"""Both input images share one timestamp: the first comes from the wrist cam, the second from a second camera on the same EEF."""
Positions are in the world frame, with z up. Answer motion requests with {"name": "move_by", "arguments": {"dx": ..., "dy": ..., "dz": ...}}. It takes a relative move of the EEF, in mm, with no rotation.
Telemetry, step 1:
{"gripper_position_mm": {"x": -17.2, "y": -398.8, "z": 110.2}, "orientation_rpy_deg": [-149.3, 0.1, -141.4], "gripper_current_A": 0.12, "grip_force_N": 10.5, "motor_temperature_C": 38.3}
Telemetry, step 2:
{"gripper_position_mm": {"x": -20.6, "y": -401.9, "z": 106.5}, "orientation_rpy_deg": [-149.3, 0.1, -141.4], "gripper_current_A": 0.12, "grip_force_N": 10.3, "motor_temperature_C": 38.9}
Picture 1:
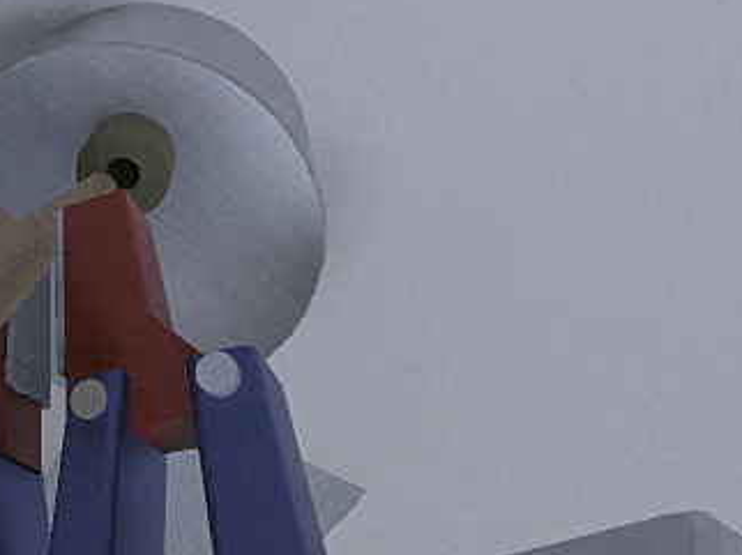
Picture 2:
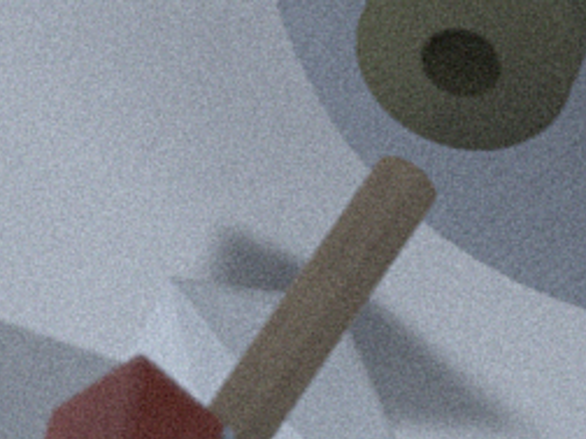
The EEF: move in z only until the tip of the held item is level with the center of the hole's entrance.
{"name": "move_by", "arguments": {"dx": 0.0, "dy": 0.0, "dz": -11.2}}
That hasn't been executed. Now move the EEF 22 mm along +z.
{"name": "move_by", "arguments": {"dx": 0.0, "dy": 0.0, "dz": 22.0}}
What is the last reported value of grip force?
10.3 N
